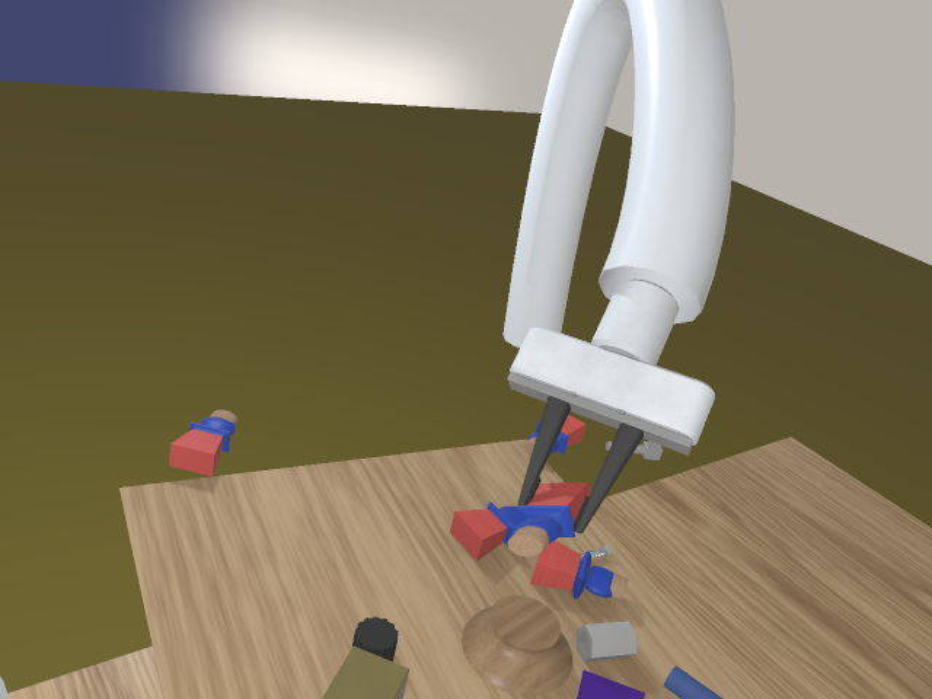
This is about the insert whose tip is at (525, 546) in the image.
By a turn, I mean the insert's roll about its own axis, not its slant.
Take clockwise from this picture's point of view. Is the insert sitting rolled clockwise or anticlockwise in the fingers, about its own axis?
anticlockwise
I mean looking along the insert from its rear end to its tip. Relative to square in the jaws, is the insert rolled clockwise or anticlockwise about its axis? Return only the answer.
clockwise
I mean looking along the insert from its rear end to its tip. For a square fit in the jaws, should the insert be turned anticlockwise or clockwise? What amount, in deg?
25° anticlockwise
